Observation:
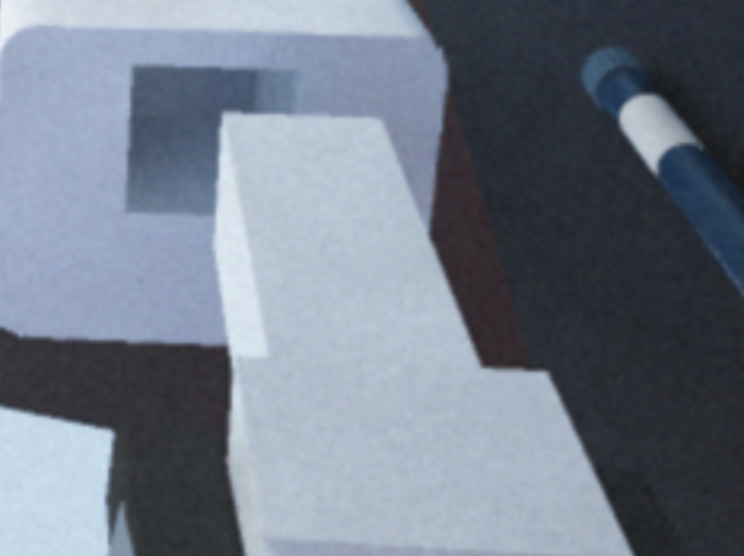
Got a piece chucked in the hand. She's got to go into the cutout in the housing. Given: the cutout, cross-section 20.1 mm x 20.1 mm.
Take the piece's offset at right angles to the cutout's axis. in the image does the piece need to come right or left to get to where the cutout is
left
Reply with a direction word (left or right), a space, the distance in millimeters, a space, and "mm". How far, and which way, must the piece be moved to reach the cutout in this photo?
left 8 mm
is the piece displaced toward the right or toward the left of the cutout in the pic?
toward the right
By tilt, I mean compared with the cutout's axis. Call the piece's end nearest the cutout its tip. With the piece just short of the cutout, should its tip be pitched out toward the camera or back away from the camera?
Back away from the camera
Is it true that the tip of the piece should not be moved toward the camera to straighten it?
Yes
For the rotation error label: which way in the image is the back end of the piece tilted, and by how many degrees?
Left, 2.8°
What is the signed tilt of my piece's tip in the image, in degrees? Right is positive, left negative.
2.8°
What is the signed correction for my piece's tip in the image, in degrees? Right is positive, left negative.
-2.8°
